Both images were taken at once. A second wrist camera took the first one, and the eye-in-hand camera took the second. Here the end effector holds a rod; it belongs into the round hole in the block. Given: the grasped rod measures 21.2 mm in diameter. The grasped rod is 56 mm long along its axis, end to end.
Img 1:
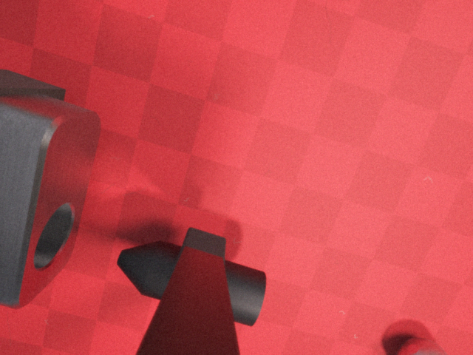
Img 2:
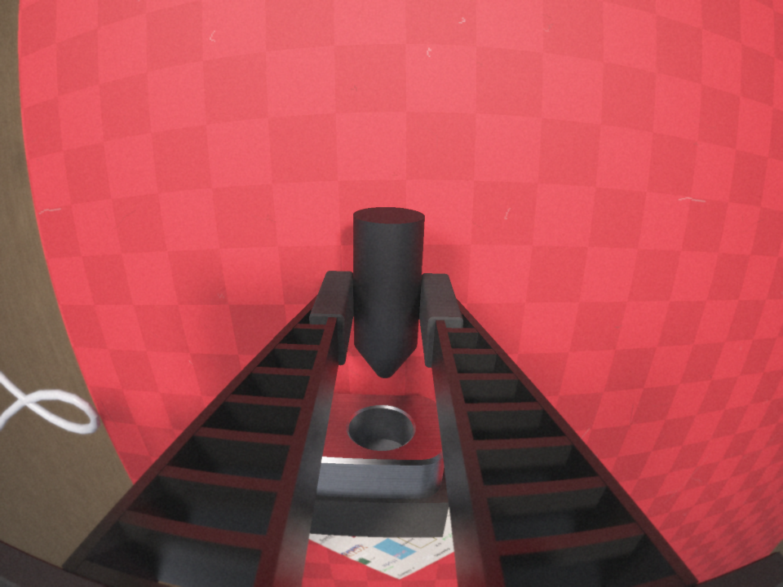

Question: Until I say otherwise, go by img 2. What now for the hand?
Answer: It's lined up and straight, so push it straight in.
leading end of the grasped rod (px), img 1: [119, 257]
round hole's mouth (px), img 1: [56, 236]
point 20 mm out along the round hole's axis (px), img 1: [108, 251]
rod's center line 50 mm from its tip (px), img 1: [242, 294]
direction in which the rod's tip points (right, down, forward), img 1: [-0.95, -0.31, -0.08]
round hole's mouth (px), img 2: [380, 426]
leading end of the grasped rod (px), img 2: [384, 373]
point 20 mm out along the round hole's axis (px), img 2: [381, 384]
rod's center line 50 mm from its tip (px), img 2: [388, 233]
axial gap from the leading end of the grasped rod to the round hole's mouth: 24.6 mm
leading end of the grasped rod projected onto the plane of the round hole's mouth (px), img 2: [383, 426]
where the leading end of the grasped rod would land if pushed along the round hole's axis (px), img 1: [56, 238]
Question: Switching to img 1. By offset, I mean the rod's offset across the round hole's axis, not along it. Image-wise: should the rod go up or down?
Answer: Up
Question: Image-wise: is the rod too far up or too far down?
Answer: Too far down
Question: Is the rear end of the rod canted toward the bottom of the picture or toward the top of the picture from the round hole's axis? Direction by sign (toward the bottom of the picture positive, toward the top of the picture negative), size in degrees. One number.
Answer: 0
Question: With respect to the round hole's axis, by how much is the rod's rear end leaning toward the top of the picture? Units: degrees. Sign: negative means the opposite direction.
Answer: 0
